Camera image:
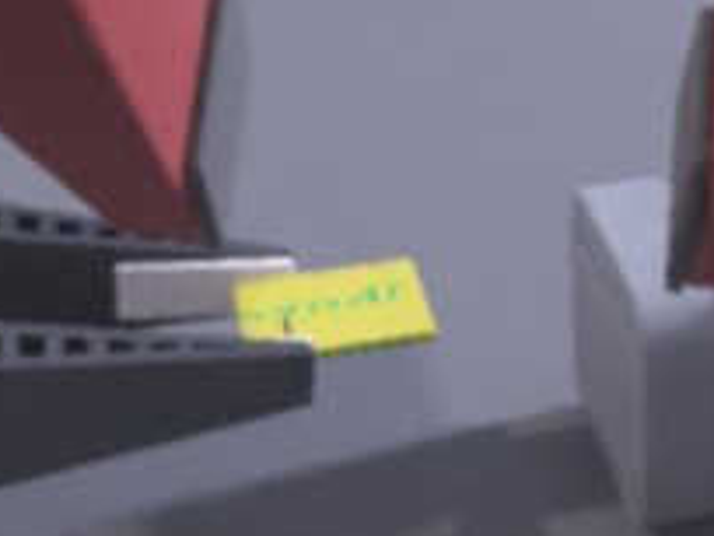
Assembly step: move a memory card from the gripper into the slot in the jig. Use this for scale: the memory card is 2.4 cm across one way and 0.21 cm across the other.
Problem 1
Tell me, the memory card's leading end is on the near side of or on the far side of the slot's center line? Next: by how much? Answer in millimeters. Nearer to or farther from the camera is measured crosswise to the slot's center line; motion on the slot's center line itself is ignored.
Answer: Unclear from this view: somewhere between 10 mm to the near side and 3 mm to the far side. I'd look again from closer, or from another side.
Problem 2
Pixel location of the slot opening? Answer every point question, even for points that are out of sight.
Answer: (595, 270)
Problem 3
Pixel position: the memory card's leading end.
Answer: (422, 298)
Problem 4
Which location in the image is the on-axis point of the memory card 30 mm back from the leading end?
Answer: (251, 325)
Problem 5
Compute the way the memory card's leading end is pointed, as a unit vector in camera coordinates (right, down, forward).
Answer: [0.97, -0.15, 0.17]
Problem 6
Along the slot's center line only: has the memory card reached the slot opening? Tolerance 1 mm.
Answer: no
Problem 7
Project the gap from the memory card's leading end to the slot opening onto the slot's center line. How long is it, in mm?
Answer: 31 mm
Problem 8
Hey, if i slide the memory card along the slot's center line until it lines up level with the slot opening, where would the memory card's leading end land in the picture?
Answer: (595, 270)
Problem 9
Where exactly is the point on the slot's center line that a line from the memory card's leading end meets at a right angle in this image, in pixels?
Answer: (422, 297)
